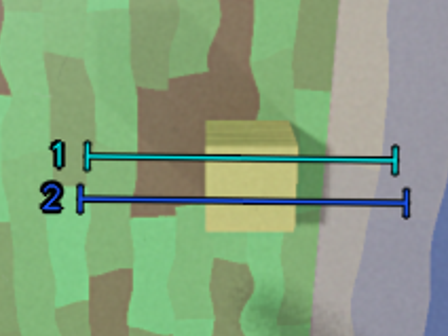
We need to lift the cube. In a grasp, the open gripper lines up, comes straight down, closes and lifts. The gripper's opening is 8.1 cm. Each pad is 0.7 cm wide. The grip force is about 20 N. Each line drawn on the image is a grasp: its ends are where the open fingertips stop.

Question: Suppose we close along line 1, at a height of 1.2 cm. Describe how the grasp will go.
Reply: It's held firmly, and lifts cleanly.
